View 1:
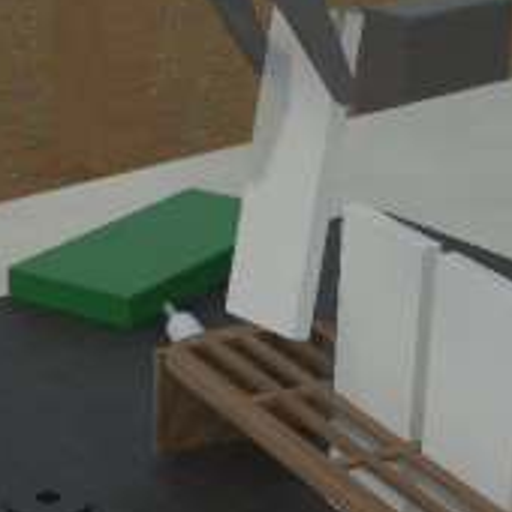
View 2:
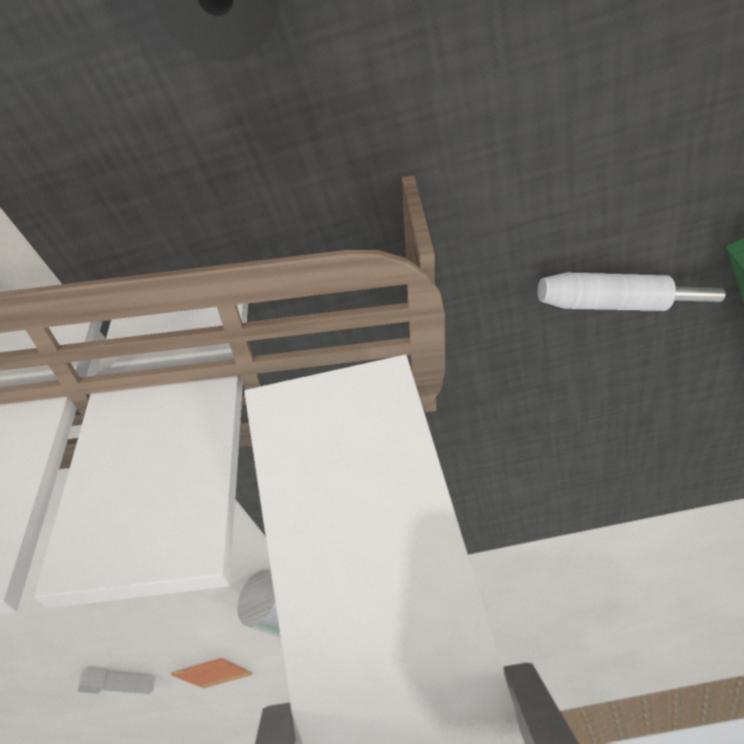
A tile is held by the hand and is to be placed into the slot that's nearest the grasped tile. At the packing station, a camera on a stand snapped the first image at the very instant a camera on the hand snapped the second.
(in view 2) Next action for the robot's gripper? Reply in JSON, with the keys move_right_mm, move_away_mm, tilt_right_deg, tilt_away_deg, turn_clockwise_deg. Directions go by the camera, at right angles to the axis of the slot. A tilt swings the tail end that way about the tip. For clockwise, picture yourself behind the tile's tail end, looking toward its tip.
{"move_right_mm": 1.0, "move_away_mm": -0.2, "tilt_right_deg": -8, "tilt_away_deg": -12, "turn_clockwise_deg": 0}
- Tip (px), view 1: (265, 325)
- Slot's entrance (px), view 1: (262, 362)
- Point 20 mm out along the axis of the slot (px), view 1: (264, 292)
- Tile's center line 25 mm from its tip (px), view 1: (280, 232)
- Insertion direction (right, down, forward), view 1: [0.00, 0.91, 0.42]
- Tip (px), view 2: (327, 377)
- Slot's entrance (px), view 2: (329, 342)
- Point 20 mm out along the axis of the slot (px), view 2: (334, 408)
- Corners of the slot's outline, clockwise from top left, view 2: (246, 341), (409, 321), (410, 343), (252, 362)
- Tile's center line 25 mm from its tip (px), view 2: (351, 483)
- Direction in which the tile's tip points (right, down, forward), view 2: [-0.23, -0.83, 0.50]
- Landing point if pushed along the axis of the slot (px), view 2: (325, 342)
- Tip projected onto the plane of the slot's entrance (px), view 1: (264, 363)
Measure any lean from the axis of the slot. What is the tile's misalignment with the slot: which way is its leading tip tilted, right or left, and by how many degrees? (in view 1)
Left, 7 degrees
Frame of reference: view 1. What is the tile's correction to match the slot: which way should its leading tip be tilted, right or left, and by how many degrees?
Right, 7 degrees
